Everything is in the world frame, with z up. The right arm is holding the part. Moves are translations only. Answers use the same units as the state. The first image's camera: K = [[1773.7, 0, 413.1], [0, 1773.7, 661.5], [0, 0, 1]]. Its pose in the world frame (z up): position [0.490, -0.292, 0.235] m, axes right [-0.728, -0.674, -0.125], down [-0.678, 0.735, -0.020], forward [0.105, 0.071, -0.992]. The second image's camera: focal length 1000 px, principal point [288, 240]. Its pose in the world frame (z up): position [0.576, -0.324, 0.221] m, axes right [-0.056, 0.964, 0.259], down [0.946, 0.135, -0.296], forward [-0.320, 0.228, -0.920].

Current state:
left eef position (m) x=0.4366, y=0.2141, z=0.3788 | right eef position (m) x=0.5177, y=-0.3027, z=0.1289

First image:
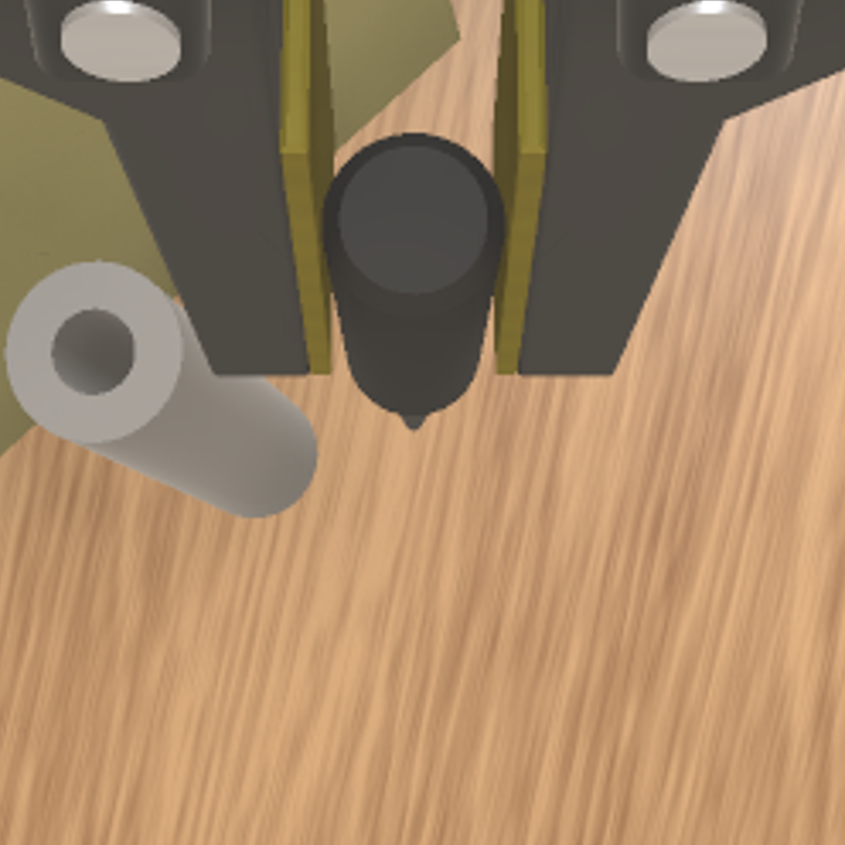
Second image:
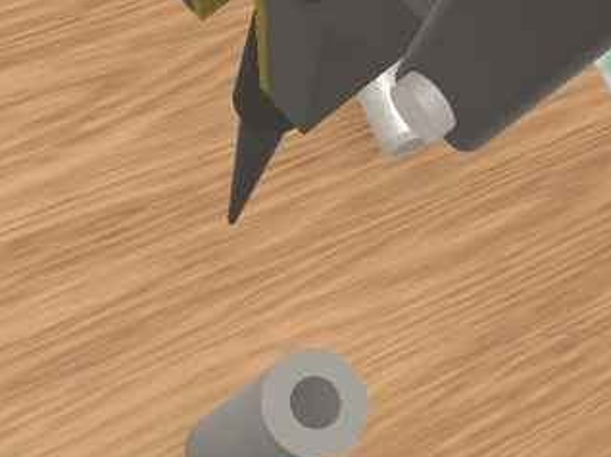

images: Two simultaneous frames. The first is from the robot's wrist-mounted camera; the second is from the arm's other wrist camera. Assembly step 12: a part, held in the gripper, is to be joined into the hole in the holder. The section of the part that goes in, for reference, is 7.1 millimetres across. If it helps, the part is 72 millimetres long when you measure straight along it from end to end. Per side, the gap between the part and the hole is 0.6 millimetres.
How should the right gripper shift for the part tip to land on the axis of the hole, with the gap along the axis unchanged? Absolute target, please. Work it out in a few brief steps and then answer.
Now at x=0.5177, y=-0.3027, z=0.1289
Move by x=0.0277, y=0.0155, z=0.0000
x: 0.5177 + 0.0277 = 0.5454
y: -0.3027 + 0.0155 = -0.2872
z: 0.1289 + 0.0000 = 0.1289
Answer: x=0.5454, y=-0.2872, z=0.1289
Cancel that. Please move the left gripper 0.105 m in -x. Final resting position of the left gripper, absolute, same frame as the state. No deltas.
x=0.3316, y=0.2141, z=0.3788
